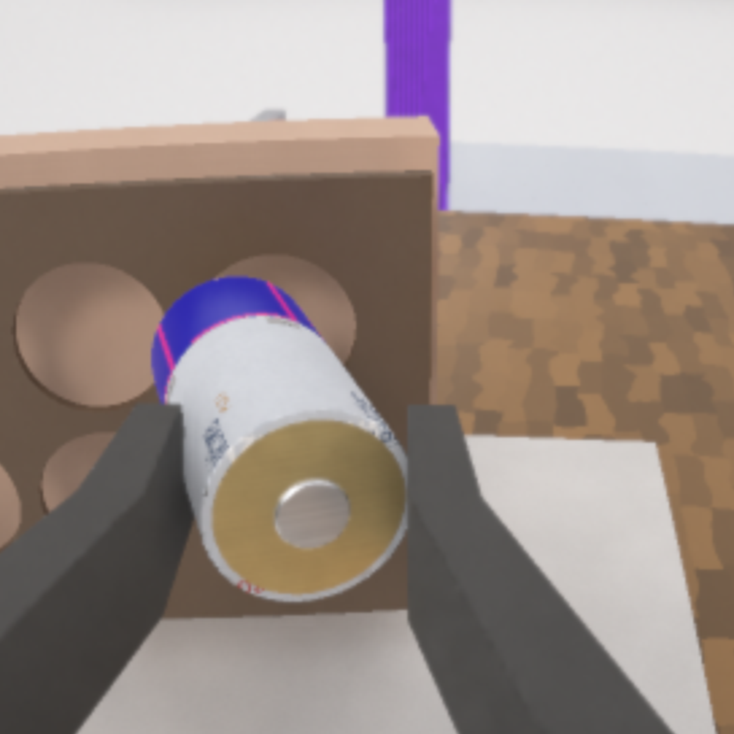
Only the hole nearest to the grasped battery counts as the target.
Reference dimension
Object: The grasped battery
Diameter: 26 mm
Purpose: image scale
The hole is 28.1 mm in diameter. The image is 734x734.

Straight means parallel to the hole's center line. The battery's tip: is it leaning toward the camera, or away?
away
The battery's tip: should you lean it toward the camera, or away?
toward
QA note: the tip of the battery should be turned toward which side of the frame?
Right
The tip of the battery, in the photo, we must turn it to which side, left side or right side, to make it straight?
right
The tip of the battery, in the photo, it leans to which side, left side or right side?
left
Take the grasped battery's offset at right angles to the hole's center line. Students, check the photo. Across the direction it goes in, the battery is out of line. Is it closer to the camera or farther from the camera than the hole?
Closer
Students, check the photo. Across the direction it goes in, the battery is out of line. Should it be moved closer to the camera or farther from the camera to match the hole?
Farther
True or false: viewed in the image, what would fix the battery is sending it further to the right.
True
